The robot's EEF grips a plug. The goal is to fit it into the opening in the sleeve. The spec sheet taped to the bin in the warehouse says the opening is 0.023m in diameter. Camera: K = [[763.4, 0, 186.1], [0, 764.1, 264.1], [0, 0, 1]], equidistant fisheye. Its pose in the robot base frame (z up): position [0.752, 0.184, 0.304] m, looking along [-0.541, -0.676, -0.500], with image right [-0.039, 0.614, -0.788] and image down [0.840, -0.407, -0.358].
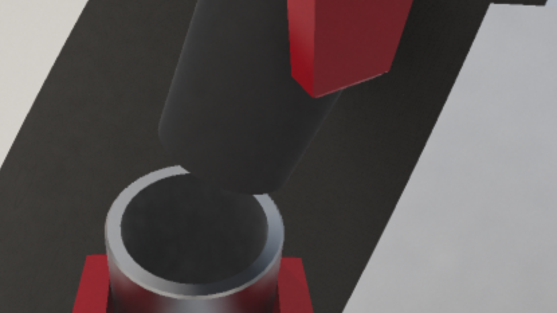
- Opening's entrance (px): (194, 225)
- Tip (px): (225, 148)
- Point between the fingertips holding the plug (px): (279, 23)
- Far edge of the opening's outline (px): (196, 173)
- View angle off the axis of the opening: 42°
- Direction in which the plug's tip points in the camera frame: [-0.33, 0.69, 0.64]
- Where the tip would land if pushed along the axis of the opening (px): (221, 214)
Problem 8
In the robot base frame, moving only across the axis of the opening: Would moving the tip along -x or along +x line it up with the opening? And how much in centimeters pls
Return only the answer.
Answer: +x, 0.23 cm
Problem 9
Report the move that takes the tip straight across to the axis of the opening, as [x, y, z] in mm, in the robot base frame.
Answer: [2.3, -2.4, 3.5]
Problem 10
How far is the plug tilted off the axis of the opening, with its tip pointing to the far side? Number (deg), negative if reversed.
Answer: -9
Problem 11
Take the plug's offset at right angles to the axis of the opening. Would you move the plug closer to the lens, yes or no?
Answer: Yes
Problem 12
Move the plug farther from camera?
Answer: No
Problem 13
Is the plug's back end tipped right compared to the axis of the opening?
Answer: Yes
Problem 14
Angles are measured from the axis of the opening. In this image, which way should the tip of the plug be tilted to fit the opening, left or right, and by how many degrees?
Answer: Right, 19 degrees
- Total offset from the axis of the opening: 0.48 cm
